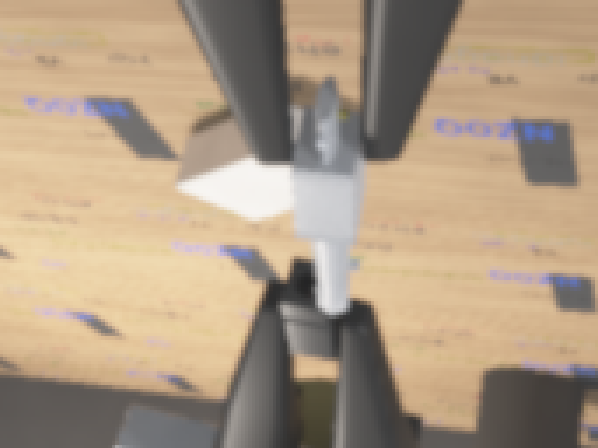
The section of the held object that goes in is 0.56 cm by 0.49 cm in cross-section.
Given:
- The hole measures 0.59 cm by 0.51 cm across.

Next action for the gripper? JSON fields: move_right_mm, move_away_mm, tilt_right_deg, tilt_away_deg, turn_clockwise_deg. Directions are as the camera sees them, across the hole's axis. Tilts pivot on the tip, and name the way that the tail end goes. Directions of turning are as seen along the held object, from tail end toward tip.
{"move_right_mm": -3.5, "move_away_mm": 6.0, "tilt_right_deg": -3, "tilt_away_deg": 1, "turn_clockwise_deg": 5}
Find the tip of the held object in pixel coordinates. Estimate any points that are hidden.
(333, 301)
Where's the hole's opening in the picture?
(309, 282)
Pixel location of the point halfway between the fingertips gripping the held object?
(327, 147)
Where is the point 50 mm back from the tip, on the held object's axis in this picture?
(328, 144)
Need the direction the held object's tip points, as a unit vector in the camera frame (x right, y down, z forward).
[0.01, 0.54, 0.84]
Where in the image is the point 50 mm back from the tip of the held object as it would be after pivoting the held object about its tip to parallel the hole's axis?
(308, 140)
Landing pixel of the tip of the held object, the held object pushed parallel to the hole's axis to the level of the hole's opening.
(335, 310)
